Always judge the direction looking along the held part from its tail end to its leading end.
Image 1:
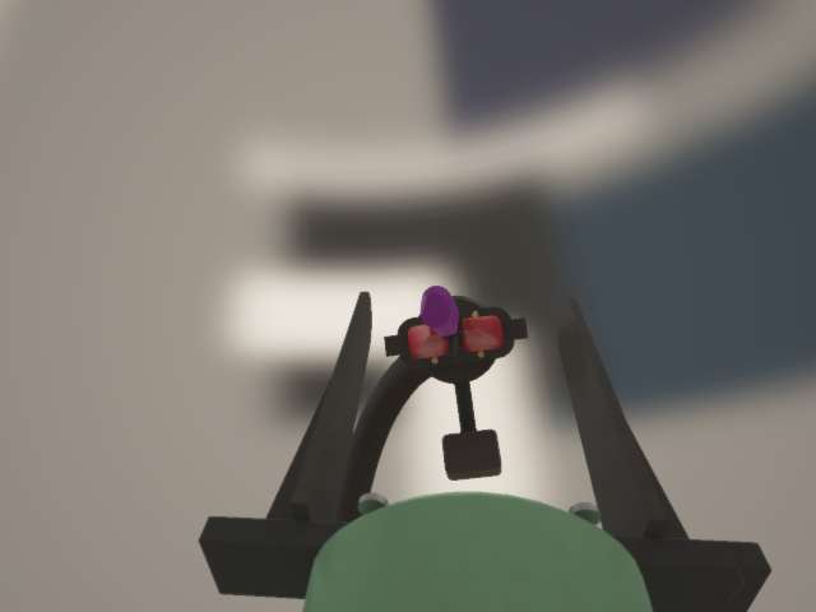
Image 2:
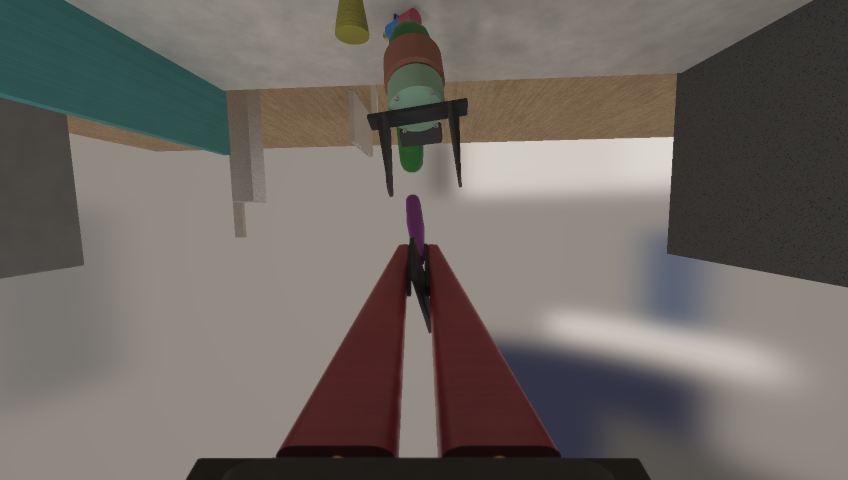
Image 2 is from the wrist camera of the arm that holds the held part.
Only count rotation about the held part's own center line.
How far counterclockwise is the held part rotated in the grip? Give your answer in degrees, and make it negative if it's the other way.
15

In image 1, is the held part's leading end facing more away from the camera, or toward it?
Toward

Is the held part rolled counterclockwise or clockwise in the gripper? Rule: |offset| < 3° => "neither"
Counterclockwise
